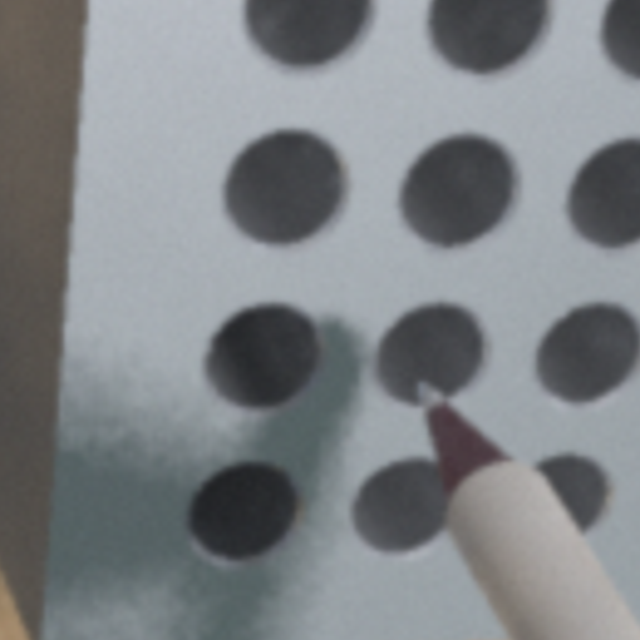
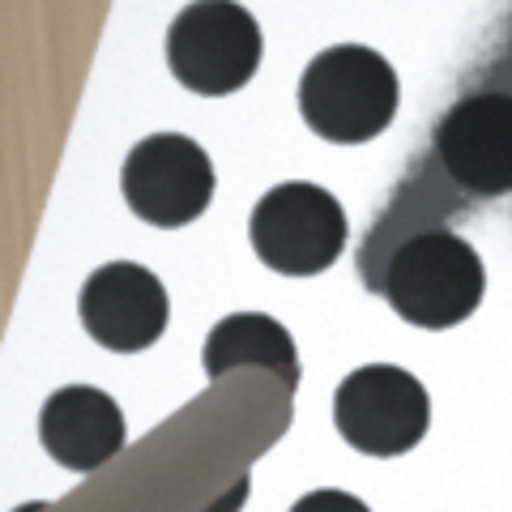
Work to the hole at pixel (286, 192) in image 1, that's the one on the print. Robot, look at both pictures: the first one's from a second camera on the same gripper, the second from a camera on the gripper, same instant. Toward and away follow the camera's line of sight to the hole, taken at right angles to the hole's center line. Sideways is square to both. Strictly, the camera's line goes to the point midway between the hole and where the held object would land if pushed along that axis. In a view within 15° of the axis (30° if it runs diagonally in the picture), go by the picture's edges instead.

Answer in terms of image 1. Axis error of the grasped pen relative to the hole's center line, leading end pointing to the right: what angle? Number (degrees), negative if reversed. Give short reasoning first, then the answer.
Leading end at [422, 387]
20 mm back along its center line: [516, 539]
If it were straight, that would be at [516, 539]
The difference has a component of 0.0 px to the left
At about 14.41 px/mm, that's 0.0 / 14.41 = 0.0 mm
Its rear end leans asin(0.0 / 20) = 0° that way
=> 0
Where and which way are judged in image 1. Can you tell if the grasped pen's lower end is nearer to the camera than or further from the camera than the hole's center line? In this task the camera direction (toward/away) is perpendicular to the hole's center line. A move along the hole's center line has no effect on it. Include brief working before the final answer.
Image 1: leading end at [422, 387], hole at [286, 192]
Image 2: leading end at [300, 367], hole at [381, 410]
Let g be the gap along the axis, d the offset away from image 1's camera, and s the offset to the right in image 1
s ≈ 1.1 mm
In image 1 it looks 16.5 mm out along the axis: 0.54 g + 0.84 d = 16.5
In image 2 it looks 2.1 mm out along the axis: 0.32 g - 0.49 d + 0.81 s = 2.1
Solving: g = 17.1 mm, d = 8.7 mm
=> further
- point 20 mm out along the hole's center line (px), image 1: [370, 330]
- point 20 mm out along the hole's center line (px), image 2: [329, 460]
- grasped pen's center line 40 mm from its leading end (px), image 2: [167, 476]
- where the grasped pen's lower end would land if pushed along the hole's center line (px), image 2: [346, 329]
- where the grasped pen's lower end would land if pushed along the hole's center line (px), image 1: [351, 271]
